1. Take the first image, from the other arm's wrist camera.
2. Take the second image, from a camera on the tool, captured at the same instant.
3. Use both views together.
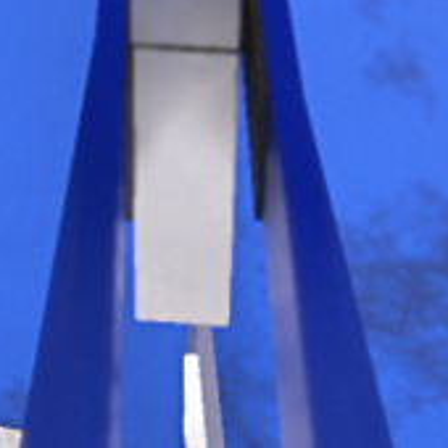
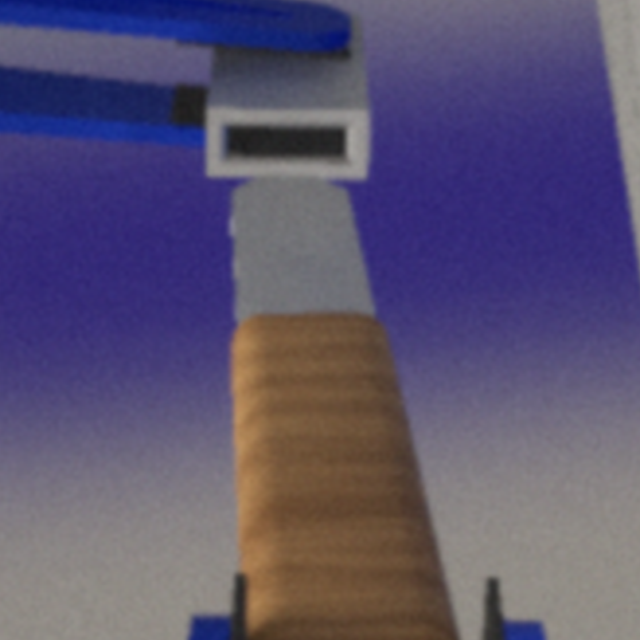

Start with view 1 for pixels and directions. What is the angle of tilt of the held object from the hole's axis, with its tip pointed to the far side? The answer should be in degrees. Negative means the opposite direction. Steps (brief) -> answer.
Tip at (192, 329)
10 mm back along its center line: (199, 388)
If it were straight, that would be at (191, 391)
The difference has a component of 3.2 px to the far side
At about 7.85 px/mm, that's 3.2 / 7.85 = 0.4 mm
Its rear end leans asin(0.4 / 10) = 2° that way, so its tip points to the near side
=> -2
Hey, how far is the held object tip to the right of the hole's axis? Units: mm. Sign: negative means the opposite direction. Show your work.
Tip at (192, 329), hole at (189, 241)
Gap along the axis ≈ 13.3 mm
Pushed straight in, it lands at (194, 241)
Its miss has a component of 5.0 px right
Scale that way ≈ 9.6 px/mm
Offset = 5.0 / 9.6 = 0.5 mm
=> 0.5
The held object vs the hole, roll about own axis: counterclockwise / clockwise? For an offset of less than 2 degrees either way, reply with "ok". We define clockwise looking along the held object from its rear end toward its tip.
ok
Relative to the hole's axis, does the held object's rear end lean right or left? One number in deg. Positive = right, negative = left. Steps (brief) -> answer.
Tip at (192, 329)
10 mm back along its center line: (199, 388)
If it were straight, that would be at (191, 391)
The difference has a component of 7.8 px right
At about 8.93 px/mm, that's 7.8 / 8.93 = 0.9 mm
Its rear end leans asin(0.9 / 10) = 5° that way, so its tip points left
=> 5
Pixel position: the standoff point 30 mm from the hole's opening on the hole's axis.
(186, 430)
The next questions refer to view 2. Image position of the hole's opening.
(287, 143)
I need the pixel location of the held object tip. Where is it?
(286, 179)
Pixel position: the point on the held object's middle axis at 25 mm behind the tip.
(296, 247)
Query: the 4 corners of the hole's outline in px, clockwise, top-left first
(226, 128), (348, 129), (347, 159), (226, 157)
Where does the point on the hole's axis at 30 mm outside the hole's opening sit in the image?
(285, 239)
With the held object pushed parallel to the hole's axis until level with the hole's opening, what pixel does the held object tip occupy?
(287, 139)
